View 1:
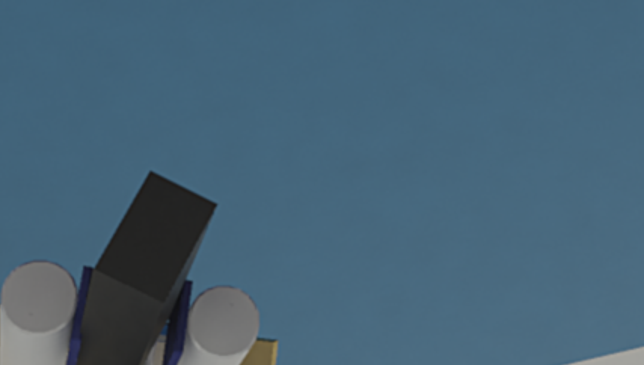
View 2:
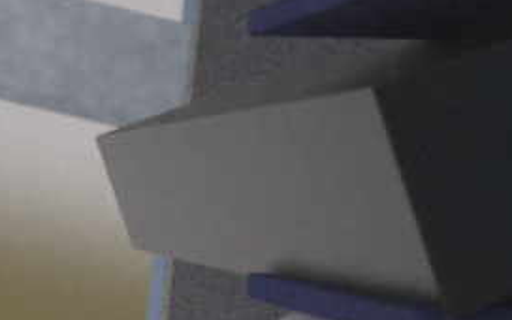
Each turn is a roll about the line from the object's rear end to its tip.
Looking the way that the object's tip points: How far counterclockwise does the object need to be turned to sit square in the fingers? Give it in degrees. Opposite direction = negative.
-19
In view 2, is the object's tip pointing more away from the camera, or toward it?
away
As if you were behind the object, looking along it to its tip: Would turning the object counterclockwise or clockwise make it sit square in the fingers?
clockwise
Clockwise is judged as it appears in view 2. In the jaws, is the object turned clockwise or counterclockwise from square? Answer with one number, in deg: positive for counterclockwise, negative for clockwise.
+19
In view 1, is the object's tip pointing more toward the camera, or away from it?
toward
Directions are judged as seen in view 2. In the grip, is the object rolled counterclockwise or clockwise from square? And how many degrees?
counterclockwise, 19 degrees
